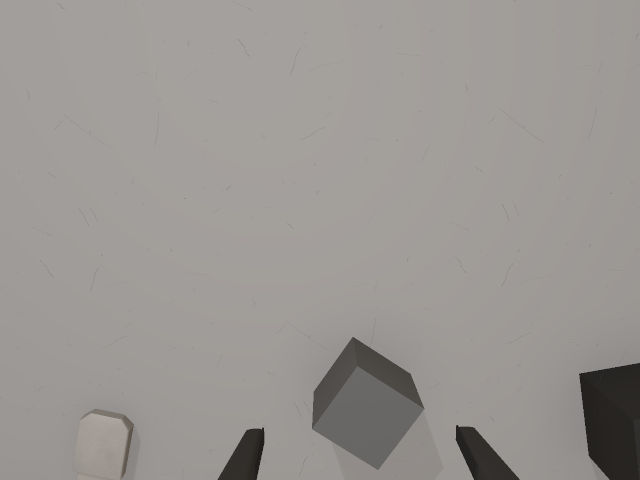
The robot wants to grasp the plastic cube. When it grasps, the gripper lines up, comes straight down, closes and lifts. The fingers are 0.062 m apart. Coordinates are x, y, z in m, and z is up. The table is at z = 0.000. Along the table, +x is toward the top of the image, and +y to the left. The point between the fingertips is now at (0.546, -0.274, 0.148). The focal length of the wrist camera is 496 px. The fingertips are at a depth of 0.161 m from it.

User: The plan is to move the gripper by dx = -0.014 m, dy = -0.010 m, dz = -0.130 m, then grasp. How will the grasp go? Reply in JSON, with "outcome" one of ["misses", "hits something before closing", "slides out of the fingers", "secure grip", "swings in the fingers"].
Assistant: {"outcome": "misses"}

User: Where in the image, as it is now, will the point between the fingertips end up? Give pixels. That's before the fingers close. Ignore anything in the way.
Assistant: (361, 333)

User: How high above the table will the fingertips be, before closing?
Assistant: 0.018 m

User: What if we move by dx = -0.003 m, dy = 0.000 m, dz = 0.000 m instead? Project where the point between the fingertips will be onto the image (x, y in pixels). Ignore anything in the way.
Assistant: (359, 442)

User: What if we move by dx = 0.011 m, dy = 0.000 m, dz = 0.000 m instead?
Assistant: (360, 400)
